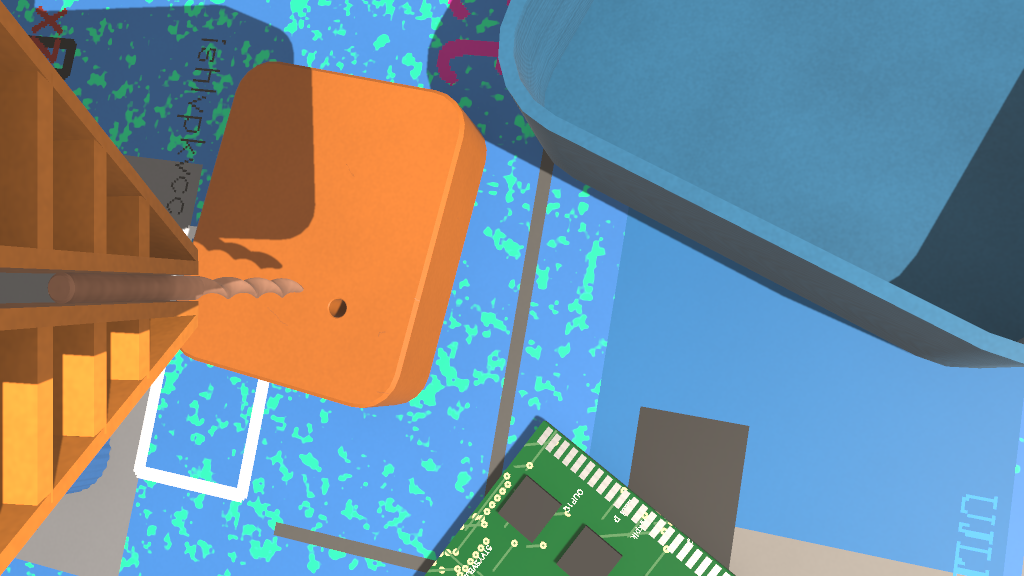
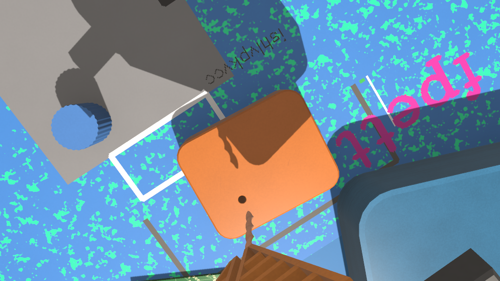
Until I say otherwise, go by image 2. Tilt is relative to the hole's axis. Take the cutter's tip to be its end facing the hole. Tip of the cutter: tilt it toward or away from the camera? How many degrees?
Away, 5°
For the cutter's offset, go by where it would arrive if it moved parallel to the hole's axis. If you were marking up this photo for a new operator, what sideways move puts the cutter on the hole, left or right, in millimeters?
Left, 2.1 mm
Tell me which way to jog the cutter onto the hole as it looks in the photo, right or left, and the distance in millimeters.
Left, 2.1 millimeters
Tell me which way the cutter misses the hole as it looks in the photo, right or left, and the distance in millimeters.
Right, 2.1 millimeters
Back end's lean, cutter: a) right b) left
b
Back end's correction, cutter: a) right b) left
a
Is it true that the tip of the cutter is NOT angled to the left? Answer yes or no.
yes
